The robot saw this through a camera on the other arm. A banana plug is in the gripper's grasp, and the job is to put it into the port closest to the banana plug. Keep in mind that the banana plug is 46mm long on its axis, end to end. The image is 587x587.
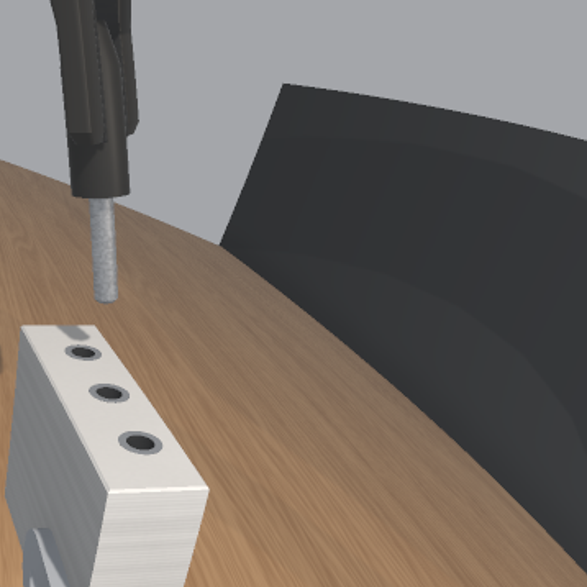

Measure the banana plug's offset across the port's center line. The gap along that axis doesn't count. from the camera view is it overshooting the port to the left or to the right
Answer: to the right

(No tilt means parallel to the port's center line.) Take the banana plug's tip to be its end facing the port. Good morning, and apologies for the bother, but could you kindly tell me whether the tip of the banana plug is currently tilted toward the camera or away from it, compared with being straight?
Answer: Toward

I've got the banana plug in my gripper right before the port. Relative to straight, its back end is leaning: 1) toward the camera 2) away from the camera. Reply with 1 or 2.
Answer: 2

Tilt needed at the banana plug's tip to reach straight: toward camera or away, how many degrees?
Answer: Away, 4°

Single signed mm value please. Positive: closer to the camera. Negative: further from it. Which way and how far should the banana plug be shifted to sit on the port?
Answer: -1.1

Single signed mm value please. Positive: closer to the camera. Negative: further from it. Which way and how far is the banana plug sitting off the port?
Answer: 1.1

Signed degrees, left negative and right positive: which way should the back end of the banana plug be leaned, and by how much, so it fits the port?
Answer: +9°
